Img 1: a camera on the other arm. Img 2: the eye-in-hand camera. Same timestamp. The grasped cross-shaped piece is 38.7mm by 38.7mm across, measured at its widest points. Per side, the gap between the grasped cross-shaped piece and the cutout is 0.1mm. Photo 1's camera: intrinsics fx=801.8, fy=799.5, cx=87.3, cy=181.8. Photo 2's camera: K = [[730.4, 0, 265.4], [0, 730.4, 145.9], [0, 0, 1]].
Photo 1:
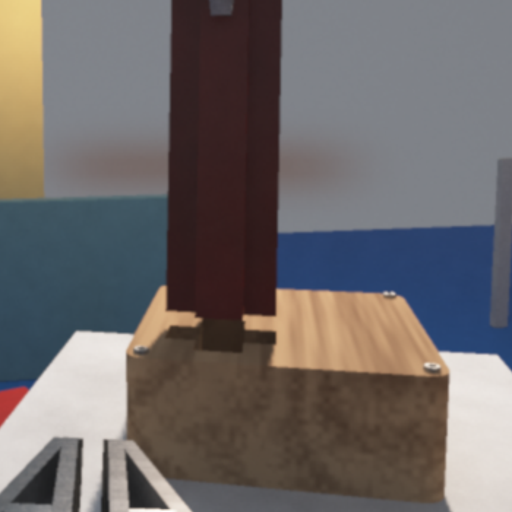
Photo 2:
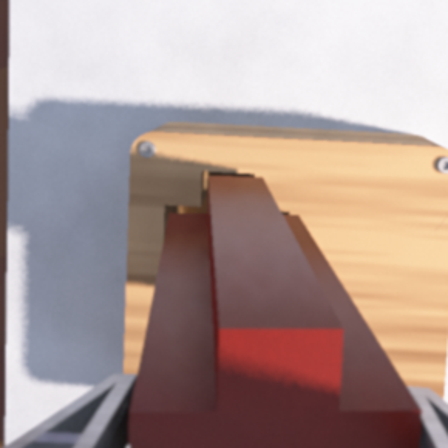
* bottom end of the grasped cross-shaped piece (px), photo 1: (221, 310)
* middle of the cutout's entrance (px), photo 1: (220, 334)
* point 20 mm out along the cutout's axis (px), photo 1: (221, 280)
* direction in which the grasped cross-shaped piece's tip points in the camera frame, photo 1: [-0.02, 1.00, 0.00]
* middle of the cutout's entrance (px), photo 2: (225, 234)
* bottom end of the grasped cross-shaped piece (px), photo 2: (233, 240)
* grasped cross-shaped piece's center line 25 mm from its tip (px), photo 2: (238, 263)
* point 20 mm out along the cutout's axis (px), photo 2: (220, 250)
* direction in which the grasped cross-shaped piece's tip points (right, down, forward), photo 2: [-0.09, -0.12, 0.99]
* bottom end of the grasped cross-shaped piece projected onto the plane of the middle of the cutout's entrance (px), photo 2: (235, 234)
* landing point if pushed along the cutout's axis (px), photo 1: (220, 332)
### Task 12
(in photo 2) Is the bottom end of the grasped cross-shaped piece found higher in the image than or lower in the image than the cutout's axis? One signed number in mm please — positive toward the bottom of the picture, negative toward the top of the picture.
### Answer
0
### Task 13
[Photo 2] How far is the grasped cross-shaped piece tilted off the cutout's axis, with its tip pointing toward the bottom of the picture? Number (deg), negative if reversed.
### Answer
-1
